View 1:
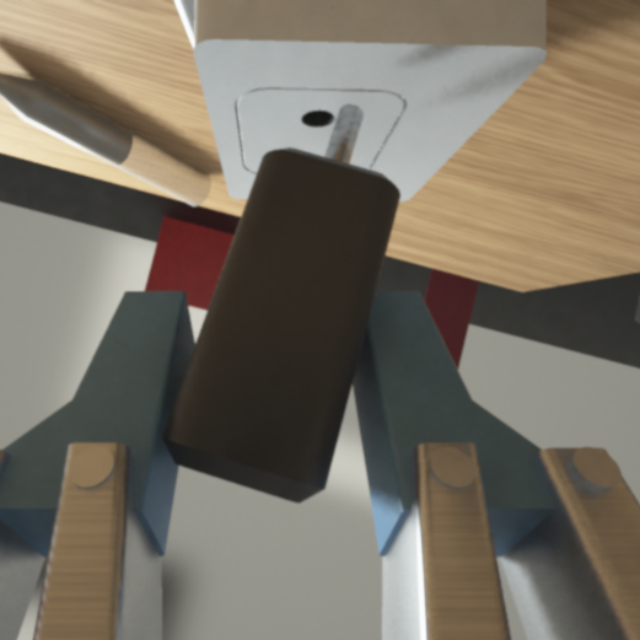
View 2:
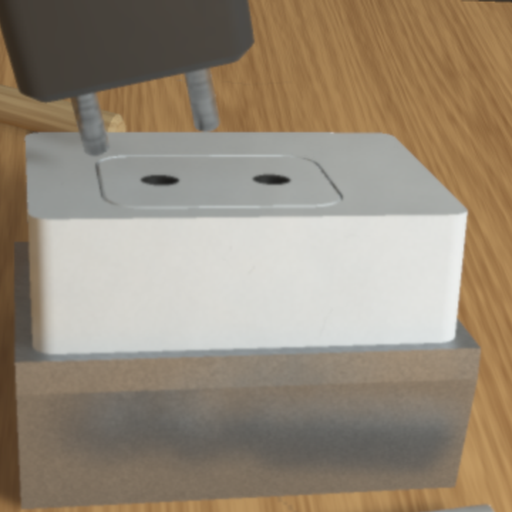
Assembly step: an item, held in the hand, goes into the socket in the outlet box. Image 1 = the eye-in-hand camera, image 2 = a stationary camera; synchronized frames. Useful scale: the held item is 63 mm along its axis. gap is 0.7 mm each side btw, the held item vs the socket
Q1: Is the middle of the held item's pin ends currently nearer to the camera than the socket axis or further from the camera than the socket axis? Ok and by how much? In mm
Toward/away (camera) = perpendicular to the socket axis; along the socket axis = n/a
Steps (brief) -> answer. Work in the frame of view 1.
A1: View 1: tip at (341, 147), socket at (312, 141)
View 2: tip at (152, 138), socket at (216, 179)
Let g be the gap along the axis, d the offset away from view 1's camera, and s the offset to the right in view 1
s ≈ 5.8 mm
In view 1 it looks 1.2 mm out along the axis: 0.91 g + 0.42 d - 0.01 s = 1.2
In view 2 it looks -10.8 mm across the axis (right is positive): 0.96 d - 0.26 s = -10.8
Solving: g = 5.8 mm, d = -9.7 mm
Answer: nearer, 9.7 mm
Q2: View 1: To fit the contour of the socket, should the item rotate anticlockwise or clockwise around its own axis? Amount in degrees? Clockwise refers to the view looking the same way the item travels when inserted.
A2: clockwise, 1°
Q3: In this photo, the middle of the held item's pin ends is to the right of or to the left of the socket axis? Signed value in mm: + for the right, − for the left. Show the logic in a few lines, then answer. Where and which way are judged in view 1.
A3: Tip at (341, 147), socket at (312, 141)
Gap along the axis ≈ 5.9 mm
Pushed straight in, it lands at (342, 117)
Its miss has a component of 28.7 px to the right
Scale that way ≈ 4.92 px/mm
Offset = 28.7 / 4.92 = 5.8 mm
Answer: 5.8
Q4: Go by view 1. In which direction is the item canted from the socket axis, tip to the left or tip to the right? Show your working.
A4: Tip at (341, 147)
50 mm back along its center line: (265, 396)
If it were straight, that would be at (338, 408)
The difference has a component of 70.3 px to the left
At about 5.67 px/mm, that's 70.3 / 5.67 = 12.4 mm
Its back end leans asin(12.4 / 50) = 14° that way, so its tip points to the right
Answer: right
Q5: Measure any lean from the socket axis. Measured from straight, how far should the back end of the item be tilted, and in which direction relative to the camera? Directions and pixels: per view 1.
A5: 15°, away from the camera
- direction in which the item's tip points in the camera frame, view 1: [0.29, -0.92, 0.25]
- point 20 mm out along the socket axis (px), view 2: (219, 60)
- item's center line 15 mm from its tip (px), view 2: (135, 59)
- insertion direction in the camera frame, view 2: [-0.05, 0.91, 0.41]
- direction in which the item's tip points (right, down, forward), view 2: [0.12, 0.73, 0.67]
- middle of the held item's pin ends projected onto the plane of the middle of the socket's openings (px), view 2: (152, 172)
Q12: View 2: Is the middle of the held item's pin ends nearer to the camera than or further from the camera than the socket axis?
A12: further
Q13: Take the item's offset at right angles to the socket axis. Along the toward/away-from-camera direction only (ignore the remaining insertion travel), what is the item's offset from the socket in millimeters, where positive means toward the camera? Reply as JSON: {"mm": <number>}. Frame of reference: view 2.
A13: {"mm": -3.3}
